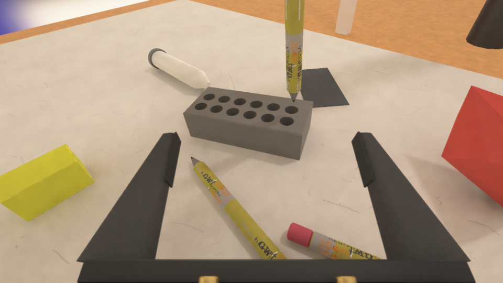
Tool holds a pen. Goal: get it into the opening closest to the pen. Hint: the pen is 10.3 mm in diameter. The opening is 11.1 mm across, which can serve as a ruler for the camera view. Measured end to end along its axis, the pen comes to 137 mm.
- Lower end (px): (293, 101)
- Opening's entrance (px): (291, 109)
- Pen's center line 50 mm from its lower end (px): (294, 43)
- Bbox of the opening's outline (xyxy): [284, 105, 298, 113]
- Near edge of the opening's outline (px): (291, 113)
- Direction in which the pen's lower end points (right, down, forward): [0.14, 0.57, 0.81]
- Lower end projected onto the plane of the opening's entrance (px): (292, 113)
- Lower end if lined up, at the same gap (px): (292, 98)
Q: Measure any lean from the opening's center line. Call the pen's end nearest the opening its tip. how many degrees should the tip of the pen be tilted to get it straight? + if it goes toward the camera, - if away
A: +12°
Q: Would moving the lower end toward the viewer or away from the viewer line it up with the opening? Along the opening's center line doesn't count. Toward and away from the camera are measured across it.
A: Away
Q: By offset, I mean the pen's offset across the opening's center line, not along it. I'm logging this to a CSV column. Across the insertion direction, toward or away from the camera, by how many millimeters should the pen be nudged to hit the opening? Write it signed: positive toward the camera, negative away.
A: -4.3
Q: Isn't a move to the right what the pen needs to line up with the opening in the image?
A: No
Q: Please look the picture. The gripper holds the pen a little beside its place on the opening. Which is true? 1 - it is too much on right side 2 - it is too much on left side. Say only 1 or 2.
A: 1
